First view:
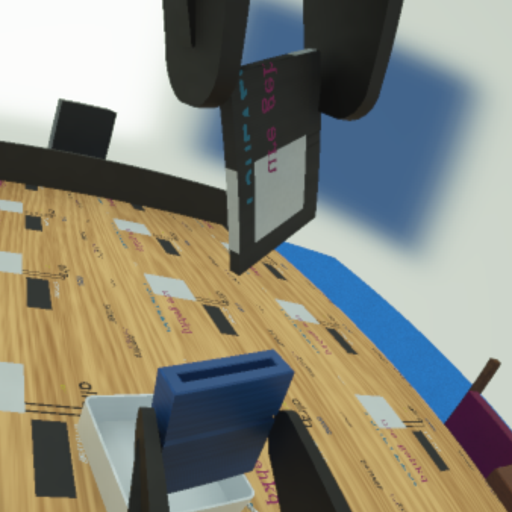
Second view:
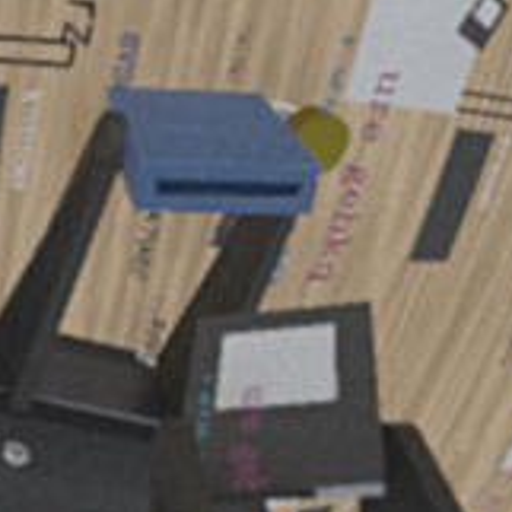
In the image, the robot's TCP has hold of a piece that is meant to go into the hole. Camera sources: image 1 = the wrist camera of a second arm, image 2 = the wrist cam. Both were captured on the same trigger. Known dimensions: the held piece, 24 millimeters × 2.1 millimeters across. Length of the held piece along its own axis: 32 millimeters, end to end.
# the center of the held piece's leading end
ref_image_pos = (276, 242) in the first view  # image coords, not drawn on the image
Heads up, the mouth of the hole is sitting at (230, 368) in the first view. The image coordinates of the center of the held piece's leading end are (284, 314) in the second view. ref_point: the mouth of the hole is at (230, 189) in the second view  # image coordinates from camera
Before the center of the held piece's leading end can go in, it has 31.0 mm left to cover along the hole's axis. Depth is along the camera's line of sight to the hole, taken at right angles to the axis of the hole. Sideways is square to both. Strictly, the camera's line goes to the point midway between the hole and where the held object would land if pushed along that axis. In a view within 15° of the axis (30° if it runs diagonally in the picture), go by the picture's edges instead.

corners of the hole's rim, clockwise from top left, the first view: (177, 373), (271, 357), (277, 364), (182, 381)
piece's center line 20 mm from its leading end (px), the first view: (278, 135)
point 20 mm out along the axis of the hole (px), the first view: (251, 287)
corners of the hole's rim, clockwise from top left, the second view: (157, 180), (301, 184), (298, 198), (155, 195)
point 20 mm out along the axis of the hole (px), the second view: (265, 250)
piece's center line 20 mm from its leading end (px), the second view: (280, 419)
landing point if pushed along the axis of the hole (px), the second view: (228, 210)
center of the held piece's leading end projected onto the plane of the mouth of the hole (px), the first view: (240, 379)

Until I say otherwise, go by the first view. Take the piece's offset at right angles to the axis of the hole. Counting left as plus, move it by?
2.7 mm

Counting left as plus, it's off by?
-2.7 mm

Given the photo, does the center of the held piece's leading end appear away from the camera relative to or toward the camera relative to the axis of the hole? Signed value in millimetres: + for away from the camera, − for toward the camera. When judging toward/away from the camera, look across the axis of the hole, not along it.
-2.7

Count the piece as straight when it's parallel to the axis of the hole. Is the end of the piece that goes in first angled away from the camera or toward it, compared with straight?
away

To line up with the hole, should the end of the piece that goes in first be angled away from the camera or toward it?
toward

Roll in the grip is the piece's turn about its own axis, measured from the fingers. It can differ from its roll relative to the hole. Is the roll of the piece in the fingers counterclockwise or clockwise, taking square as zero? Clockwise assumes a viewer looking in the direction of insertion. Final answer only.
counterclockwise

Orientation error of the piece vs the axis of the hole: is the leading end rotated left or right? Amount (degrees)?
right, 8°

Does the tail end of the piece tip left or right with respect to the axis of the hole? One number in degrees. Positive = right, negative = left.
-8

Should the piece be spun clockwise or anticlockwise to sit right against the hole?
clockwise

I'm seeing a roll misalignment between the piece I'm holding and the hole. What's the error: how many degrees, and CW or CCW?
20° CCW
